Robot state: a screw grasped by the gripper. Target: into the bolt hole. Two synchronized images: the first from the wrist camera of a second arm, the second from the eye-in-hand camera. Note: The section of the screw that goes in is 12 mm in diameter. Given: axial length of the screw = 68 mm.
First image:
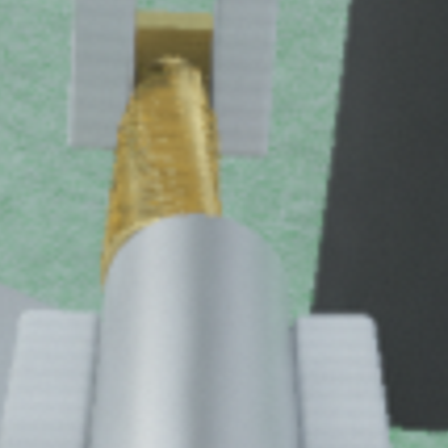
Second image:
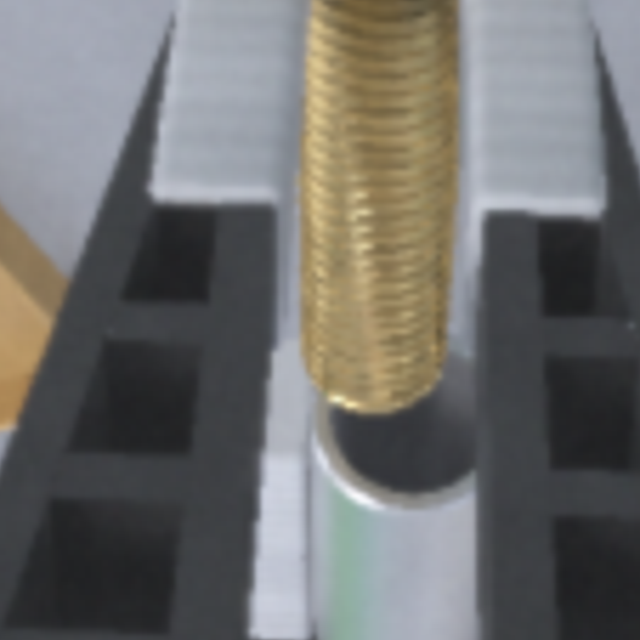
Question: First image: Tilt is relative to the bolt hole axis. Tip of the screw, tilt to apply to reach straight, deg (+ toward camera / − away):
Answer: -8°
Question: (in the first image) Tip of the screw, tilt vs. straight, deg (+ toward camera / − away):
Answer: 8°
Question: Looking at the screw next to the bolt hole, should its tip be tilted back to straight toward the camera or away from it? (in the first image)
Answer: Its tip should be tilted back away from the camera.
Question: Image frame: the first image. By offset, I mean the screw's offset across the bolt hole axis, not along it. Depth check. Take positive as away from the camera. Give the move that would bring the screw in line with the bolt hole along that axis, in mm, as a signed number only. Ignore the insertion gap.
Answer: -2
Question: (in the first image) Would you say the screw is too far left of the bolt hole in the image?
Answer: Yes
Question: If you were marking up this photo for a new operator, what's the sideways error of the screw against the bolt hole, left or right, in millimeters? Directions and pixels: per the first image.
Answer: Left, 3 mm
